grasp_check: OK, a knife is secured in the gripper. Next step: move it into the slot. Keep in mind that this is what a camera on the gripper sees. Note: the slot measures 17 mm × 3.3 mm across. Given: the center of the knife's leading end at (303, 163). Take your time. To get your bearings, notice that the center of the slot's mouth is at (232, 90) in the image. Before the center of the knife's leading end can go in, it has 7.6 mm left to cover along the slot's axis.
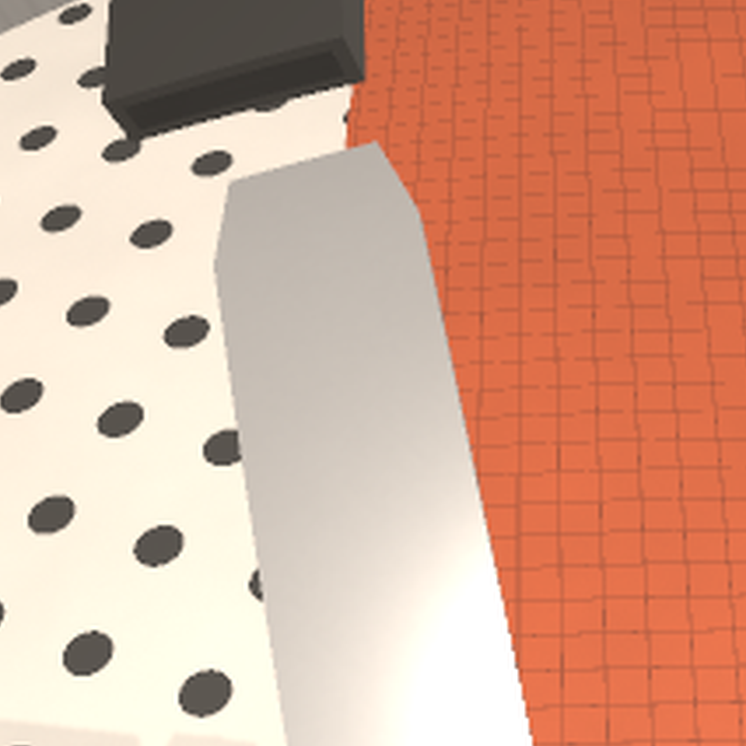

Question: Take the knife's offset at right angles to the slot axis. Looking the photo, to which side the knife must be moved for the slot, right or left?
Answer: Left

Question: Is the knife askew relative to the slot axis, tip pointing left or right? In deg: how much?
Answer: left, 6°

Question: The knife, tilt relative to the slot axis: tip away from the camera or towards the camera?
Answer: away

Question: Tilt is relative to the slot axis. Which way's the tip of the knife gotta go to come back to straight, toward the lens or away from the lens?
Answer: Toward

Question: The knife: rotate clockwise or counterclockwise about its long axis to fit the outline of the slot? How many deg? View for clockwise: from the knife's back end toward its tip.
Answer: counterclockwise, 6°
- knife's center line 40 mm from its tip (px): (386, 625)
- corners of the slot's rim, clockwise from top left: (122, 107), (332, 50), (345, 75), (140, 130)
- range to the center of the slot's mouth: 13.0 cm
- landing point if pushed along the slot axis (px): (302, 90)
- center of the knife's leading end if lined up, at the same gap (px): (231, 163)
